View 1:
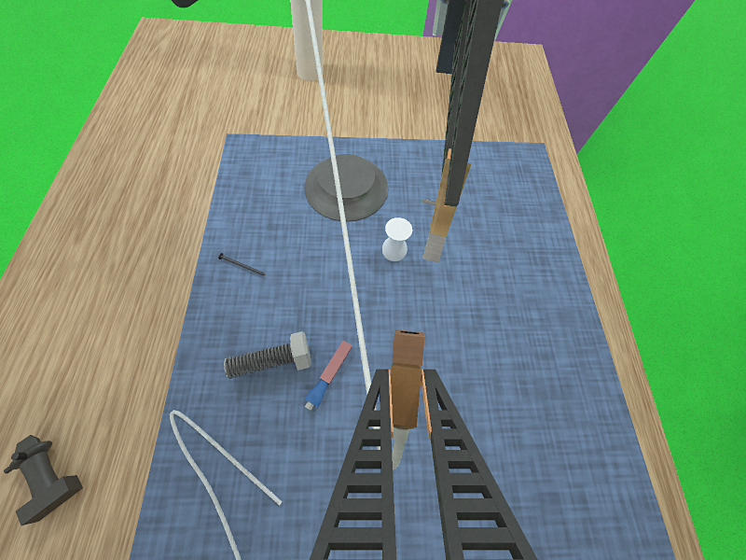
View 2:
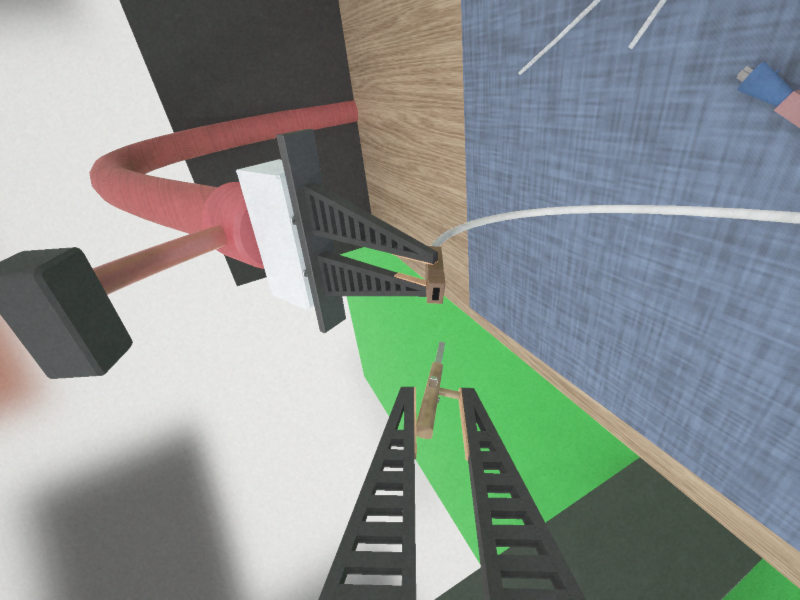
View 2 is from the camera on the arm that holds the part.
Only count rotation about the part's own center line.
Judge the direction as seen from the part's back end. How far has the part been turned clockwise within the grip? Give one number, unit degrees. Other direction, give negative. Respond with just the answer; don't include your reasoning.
0
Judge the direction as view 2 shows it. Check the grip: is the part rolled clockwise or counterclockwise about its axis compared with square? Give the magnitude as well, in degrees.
0°
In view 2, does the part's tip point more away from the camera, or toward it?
away
